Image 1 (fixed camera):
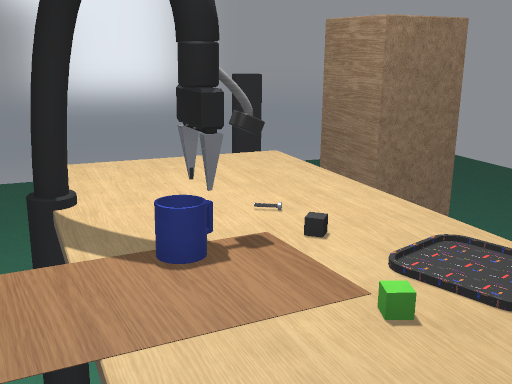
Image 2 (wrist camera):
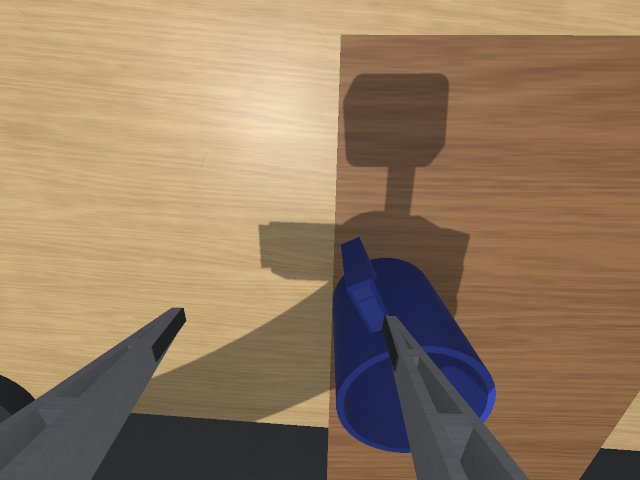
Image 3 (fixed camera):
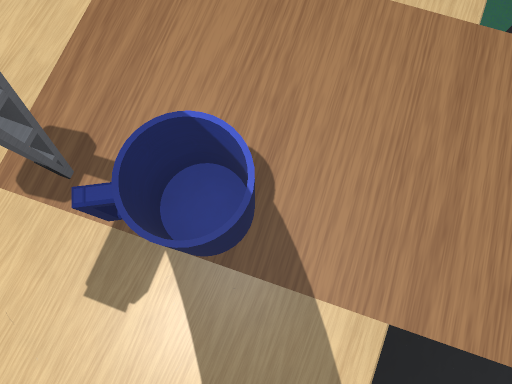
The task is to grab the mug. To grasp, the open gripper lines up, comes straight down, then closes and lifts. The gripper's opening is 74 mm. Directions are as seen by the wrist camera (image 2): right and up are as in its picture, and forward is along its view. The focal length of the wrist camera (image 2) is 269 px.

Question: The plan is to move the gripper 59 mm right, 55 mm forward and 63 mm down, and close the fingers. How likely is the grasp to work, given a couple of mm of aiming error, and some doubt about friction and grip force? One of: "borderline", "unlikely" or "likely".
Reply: borderline

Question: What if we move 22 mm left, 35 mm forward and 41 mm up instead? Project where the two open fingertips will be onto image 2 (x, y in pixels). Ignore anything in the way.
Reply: [175, 213] and [322, 219]

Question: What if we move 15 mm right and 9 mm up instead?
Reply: [224, 290] and [422, 298]

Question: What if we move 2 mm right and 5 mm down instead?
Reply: [191, 328] and [389, 336]

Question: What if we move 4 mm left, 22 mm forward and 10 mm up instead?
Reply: [200, 279] and [362, 285]

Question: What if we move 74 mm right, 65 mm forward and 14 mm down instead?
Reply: [358, 307] and [478, 311]

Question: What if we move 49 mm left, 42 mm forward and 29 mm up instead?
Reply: [132, 237] and [271, 242]

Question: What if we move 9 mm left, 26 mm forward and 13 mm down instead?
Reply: [193, 325] and [350, 331]
